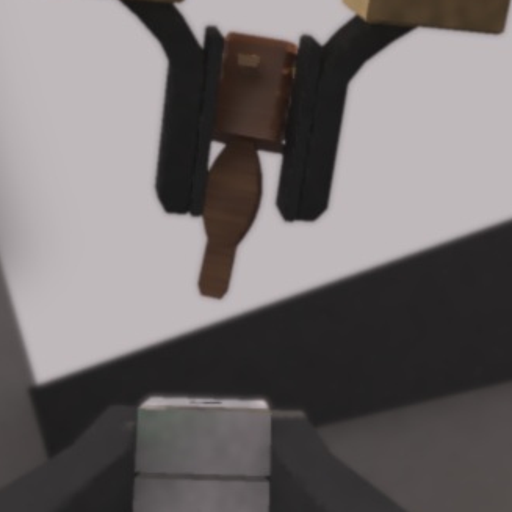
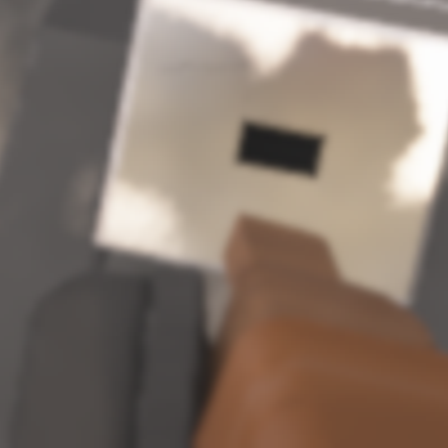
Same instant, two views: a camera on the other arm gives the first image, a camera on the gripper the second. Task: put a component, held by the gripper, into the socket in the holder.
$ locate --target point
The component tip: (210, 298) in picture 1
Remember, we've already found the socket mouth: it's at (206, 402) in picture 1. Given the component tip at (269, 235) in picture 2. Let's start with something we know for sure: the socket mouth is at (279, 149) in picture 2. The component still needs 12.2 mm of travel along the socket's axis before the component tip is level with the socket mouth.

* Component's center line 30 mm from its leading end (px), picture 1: (261, 60)
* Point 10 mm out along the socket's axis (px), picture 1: (209, 316)
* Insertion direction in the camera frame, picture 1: [-0.03, 0.98, -0.18]
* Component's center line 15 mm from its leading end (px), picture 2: (329, 405)
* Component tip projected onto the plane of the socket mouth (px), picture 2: (281, 148)
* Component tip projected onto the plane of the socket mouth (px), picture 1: (206, 402)
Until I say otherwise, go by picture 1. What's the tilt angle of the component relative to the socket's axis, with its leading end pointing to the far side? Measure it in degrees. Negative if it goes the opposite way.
1.2
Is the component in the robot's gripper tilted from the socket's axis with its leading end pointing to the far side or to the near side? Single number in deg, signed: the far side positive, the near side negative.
1.2
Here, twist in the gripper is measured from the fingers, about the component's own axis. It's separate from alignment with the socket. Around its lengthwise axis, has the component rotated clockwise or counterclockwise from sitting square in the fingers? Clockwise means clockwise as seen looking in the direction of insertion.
Clockwise
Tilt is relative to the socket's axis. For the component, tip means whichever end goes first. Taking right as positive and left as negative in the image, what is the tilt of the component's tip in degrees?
-10.0°
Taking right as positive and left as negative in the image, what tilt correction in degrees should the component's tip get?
10.0°
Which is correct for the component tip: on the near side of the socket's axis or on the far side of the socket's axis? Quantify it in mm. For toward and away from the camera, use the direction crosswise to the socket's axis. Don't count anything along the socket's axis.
Far side, 0.1 mm
